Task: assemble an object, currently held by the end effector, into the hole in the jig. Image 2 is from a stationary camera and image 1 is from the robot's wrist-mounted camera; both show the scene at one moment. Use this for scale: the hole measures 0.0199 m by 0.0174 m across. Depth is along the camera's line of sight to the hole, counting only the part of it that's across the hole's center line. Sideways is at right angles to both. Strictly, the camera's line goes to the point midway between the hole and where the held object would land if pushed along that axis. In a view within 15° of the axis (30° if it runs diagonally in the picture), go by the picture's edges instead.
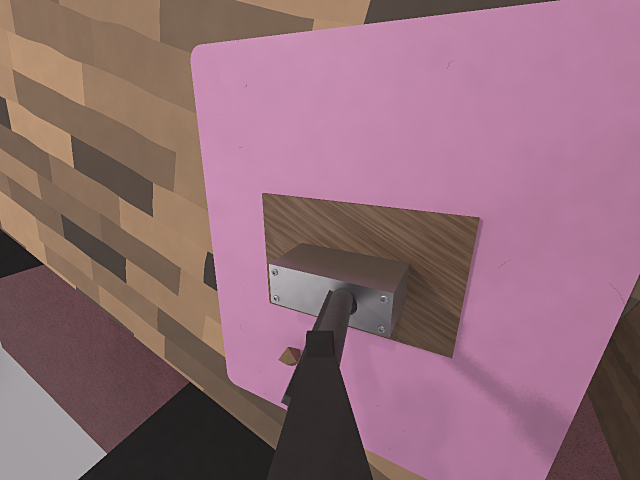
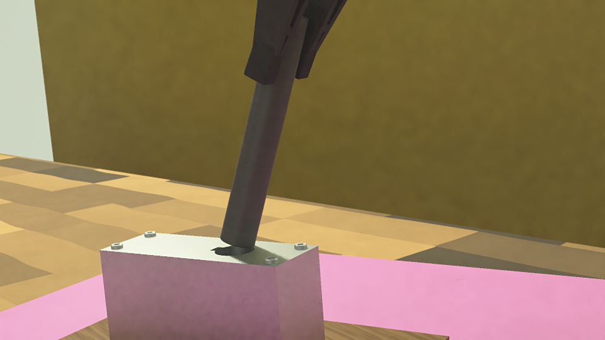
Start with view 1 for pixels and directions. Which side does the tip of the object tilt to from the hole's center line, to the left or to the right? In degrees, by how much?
Left, 9°

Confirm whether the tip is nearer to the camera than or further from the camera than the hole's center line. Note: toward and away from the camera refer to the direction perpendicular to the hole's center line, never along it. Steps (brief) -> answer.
View 1: tip at (341, 298), hole at (345, 304)
View 2: tip at (237, 242), hole at (234, 250)
Let g be the gap along the axis, d the offset away from view 1's camera, and s the offset to the right in view 1
s ≈ -4.0 mm
In view 1 it looks -1.1 mm out along the axis: 0.62 g + 0.78 d + 0.01 s = -1.1
In view 2 it looks 3.5 mm out along the axis: 0.97 g - 0.09 d - 0.22 s = 3.5
Solving: g = 2.4 mm, d = -3.3 mm
=> Nearer

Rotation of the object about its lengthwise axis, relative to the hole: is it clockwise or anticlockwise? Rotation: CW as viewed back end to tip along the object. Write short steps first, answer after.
Across its tip, its midline runs from (329, 292) to (353, 305)
Matched to the hole, that would run from (328, 297) to (355, 300)
So it's rolled about 23° clockwise
=> Clockwise

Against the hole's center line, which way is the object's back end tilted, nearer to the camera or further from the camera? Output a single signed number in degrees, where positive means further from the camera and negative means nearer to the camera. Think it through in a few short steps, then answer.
Tip at (341, 298)
30 mm back along its center line: (335, 319)
If it were straight, that would be at (322, 323)
The difference has a component of 9.8 px nearer to the camera
At about 1.27 px/mm, that's 9.8 / 1.27 = 7.7 mm
Its back end leans asin(7.7 / 30) = 15° that way, so its tip points further from the camera
=> -15
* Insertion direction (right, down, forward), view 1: [0.45, -0.31, 0.83]
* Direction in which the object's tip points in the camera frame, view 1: [0.19, -0.21, 0.96]
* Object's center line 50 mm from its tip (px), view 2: (263, 131)
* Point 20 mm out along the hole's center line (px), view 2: (230, 205)
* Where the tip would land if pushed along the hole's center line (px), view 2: (237, 247)
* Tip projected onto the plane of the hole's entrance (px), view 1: (343, 297)

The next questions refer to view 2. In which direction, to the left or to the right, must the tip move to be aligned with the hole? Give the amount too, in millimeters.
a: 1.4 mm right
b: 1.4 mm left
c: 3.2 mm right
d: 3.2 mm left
b
